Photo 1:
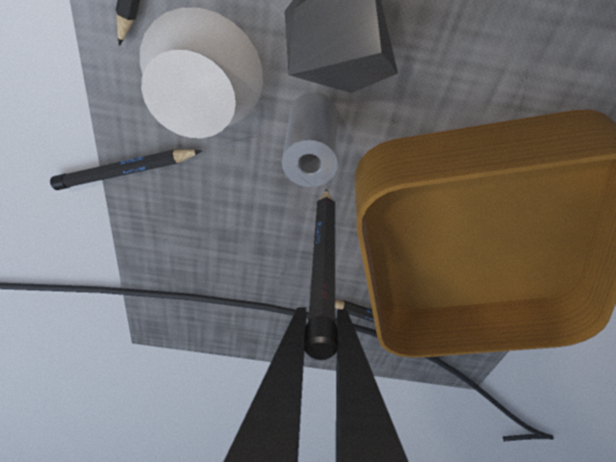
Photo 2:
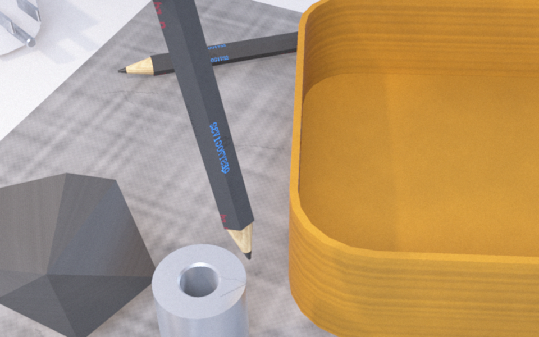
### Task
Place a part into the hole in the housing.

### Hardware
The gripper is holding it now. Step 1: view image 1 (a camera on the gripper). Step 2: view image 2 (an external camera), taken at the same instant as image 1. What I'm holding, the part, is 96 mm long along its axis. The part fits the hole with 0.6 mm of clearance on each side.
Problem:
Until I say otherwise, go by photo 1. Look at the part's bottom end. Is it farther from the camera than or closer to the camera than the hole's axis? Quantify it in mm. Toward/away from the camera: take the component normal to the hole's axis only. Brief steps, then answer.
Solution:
Photo 1: leading end at [326, 190], hole at [309, 164]
Photo 2: leading end at [249, 258], hole at [199, 279]
Let g be the gap along the axis, d the offset away from photo 1's camera, and s the offset to the right in photo 1
s ≈ 8.1 mm
In photo 1 it looks 10.7 mm out along the axis: 0.56 g + 0.83 d - 0.03 s = 10.7
In photo 2 it looks 3.8 mm out along the axis: 0.62 g - 0.35 d + 0.7 s = 3.8
Solving: g = 3.2 mm, d = 11.0 mm
Answer: farther, 11.0 mm
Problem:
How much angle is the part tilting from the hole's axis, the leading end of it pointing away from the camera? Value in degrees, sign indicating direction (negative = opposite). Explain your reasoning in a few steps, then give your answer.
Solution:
If it were straight, the part would be seen about 37° from end-on
It's seen about 27° from end-on
Its tail end leans 37 - 27 = 10° closer to the camera, so its leading end points farther from the camera
Answer: 10
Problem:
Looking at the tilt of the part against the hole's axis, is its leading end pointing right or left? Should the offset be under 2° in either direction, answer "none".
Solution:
none
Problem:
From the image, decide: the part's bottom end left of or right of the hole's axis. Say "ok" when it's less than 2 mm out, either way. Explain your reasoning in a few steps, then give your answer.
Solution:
Leading end at [326, 190], hole at [309, 164]
Gap along the axis ≈ 3.1 mm
Pushed straight in, it lands at [326, 185]
Its miss has a component of 18.2 px right
Scale that way ≈ 2.23 px/mm
Offset = 18.2 / 2.23 = 8.2 mm
Answer: right
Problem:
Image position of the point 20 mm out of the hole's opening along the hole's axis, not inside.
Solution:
[307, 192]
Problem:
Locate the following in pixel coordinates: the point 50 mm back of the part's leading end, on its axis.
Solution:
[324, 253]
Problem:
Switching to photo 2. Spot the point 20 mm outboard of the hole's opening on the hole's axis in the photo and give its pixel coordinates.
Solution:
[193, 228]
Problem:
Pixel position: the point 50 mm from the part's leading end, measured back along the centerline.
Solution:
[204, 106]
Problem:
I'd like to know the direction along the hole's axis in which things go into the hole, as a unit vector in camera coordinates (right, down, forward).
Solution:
[0.01, 0.72, 0.69]
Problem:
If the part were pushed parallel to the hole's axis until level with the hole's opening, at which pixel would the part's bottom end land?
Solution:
[249, 266]
